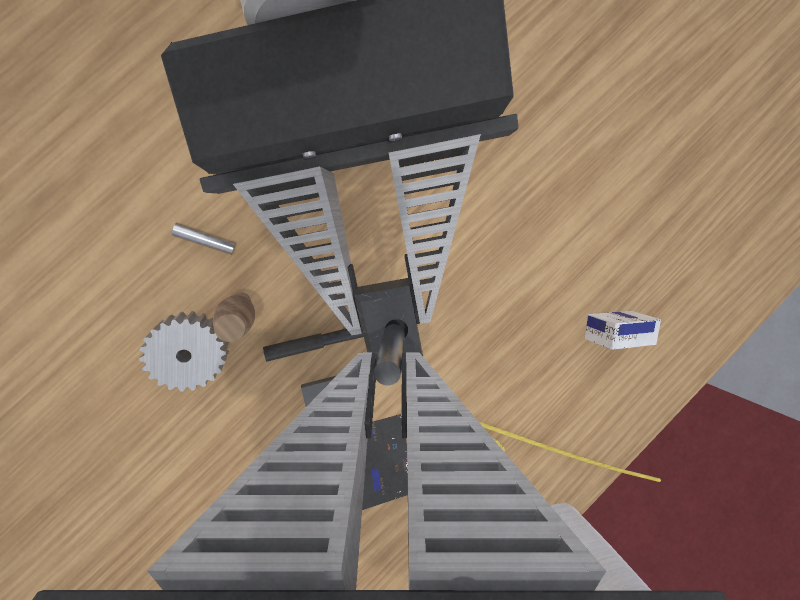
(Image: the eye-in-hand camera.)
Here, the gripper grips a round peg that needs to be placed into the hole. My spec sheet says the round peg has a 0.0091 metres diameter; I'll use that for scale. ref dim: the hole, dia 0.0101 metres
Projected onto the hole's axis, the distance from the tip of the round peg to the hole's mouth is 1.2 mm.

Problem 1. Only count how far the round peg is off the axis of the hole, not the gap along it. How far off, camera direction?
1.3 mm too far from the camera.
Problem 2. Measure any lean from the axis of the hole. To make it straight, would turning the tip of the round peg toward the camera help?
Yes
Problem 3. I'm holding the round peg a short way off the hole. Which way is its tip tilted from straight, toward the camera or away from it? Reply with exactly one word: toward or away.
away
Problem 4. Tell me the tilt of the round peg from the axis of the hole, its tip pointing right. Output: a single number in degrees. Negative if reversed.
2
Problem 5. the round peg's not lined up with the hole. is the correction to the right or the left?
to the right
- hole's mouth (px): [396, 330]
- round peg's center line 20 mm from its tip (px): [390, 353]
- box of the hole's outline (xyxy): [384, 319, 408, 340]
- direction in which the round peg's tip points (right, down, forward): [0.05, -0.27, 0.96]
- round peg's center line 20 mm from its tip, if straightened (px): [393, 354]
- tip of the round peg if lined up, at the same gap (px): [396, 331]
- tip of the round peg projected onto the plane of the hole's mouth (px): [394, 333]
